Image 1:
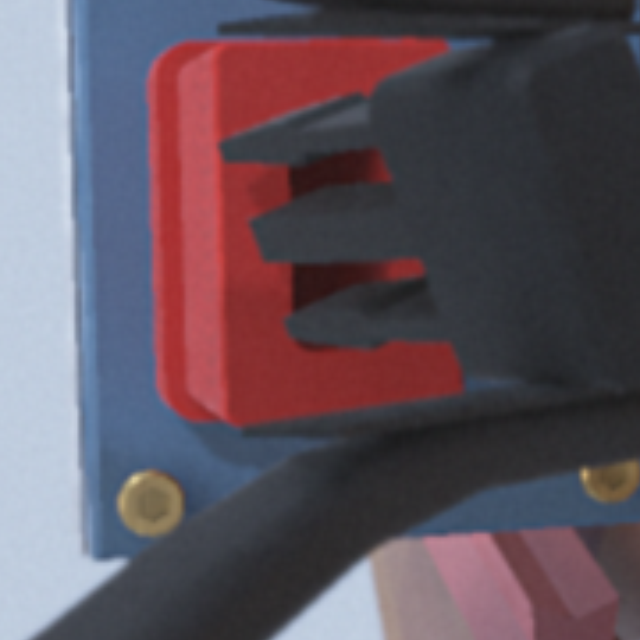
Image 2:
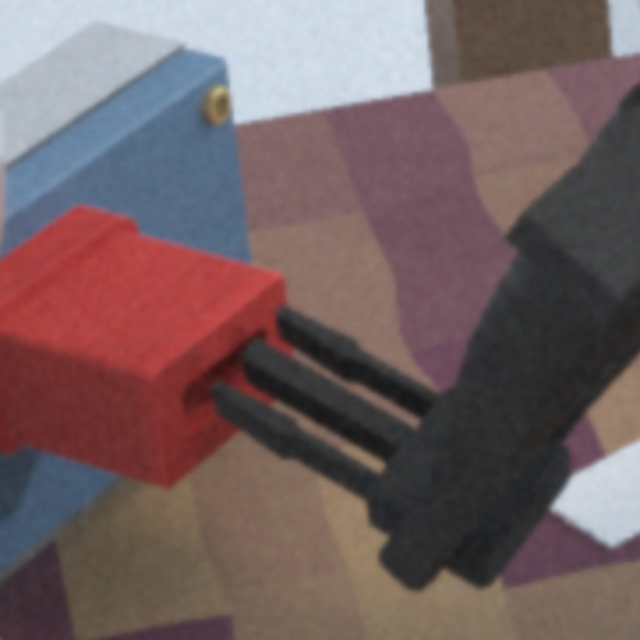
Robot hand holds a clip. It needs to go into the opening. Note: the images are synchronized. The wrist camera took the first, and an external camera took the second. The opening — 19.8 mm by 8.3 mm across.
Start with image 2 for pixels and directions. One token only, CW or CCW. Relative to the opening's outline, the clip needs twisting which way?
CW
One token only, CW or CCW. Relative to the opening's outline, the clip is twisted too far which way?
CCW
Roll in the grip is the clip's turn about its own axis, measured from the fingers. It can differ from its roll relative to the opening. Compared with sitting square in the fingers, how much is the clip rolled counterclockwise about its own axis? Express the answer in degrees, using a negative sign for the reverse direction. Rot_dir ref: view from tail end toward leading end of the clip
19
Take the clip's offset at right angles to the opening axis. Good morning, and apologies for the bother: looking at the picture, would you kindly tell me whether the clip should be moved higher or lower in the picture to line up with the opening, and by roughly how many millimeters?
Lower, by 3.9 mm
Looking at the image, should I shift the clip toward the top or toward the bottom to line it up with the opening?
Shift it toward the bottom of the image.
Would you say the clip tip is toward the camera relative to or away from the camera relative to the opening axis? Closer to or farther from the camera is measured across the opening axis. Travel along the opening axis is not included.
toward
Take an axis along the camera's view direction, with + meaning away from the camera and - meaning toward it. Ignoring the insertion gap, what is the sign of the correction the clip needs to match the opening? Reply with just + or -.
+
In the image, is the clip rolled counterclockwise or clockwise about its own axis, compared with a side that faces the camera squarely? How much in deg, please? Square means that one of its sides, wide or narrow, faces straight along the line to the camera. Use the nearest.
clockwise, 24°
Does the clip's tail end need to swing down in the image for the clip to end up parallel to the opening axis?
no
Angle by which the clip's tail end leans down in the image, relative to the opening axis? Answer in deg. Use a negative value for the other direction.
13
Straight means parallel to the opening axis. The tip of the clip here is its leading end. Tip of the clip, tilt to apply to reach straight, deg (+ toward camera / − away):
-12°
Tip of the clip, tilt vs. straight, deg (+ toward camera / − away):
12°
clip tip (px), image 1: (291, 225)
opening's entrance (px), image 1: (340, 230)
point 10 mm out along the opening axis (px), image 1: (360, 231)
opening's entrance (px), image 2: (227, 380)
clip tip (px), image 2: (248, 358)
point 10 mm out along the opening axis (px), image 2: (282, 396)
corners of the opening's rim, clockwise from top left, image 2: (181, 390), (265, 323), (271, 371), (187, 439)
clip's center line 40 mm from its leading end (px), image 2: (477, 490)
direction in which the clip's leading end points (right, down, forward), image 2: [-0.86, -0.43, 0.28]
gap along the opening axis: 4.1 mm
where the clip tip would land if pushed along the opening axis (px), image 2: (226, 352)
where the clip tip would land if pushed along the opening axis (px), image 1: (285, 224)
